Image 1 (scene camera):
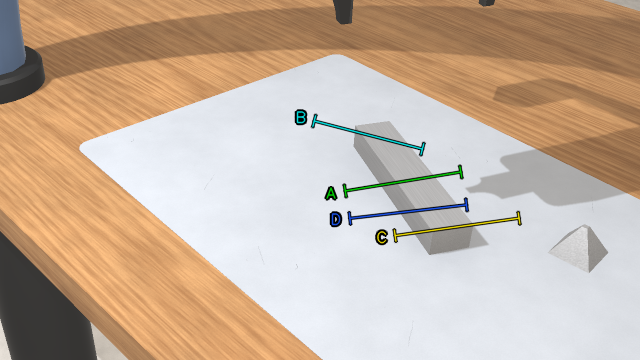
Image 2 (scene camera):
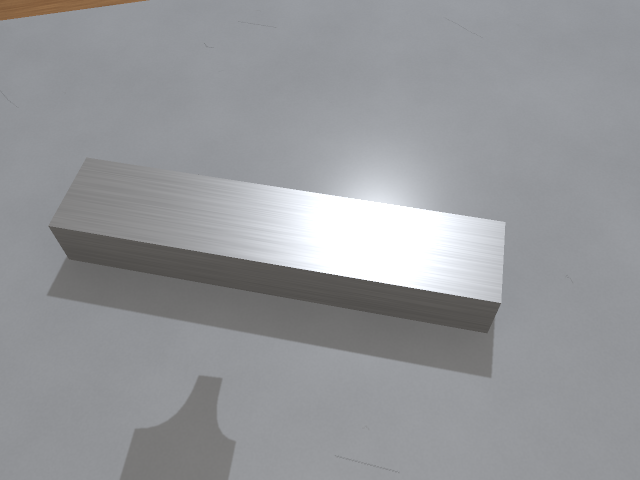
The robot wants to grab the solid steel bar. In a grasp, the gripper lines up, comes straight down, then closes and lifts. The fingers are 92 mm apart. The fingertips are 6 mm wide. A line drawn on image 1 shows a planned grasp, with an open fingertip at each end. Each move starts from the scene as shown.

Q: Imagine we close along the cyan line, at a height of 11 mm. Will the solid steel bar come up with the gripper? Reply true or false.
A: false

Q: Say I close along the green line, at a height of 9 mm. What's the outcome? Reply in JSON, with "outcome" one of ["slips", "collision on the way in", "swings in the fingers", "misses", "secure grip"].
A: {"outcome": "secure grip"}
